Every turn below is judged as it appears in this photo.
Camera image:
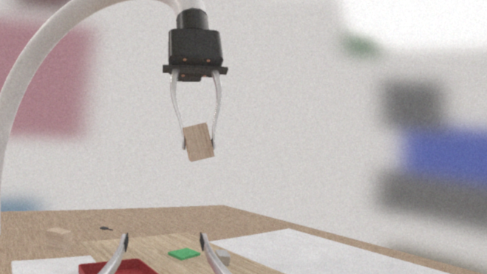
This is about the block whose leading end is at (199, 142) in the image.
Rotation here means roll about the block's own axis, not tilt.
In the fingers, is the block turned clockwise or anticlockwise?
anticlockwise

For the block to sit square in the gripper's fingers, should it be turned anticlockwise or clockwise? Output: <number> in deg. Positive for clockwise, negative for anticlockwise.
14
